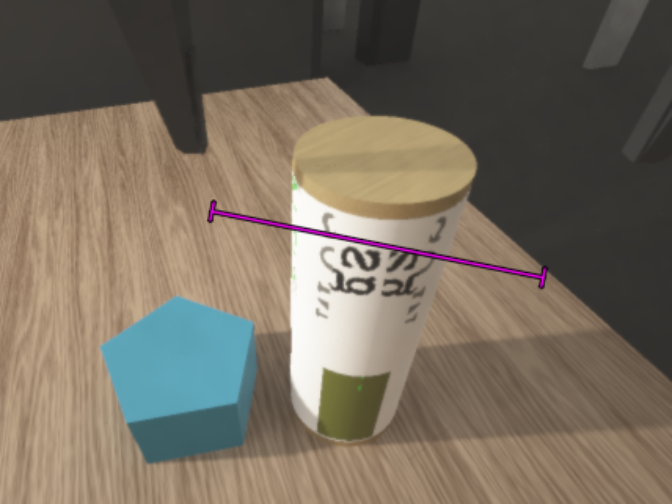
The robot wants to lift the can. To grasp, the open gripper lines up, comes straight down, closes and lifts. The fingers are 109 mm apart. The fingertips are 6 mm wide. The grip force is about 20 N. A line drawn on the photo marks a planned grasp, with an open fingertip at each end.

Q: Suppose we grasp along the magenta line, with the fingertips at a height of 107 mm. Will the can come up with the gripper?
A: Yes
